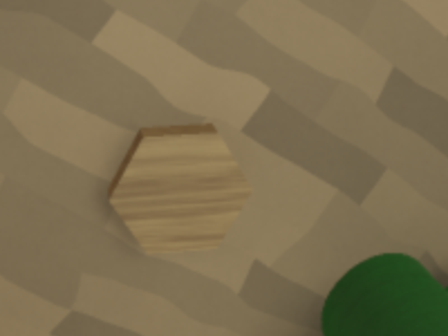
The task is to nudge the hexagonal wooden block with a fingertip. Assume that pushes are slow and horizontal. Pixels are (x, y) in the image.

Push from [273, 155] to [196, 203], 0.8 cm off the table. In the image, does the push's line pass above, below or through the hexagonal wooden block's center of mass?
Below it

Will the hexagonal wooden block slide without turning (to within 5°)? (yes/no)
no
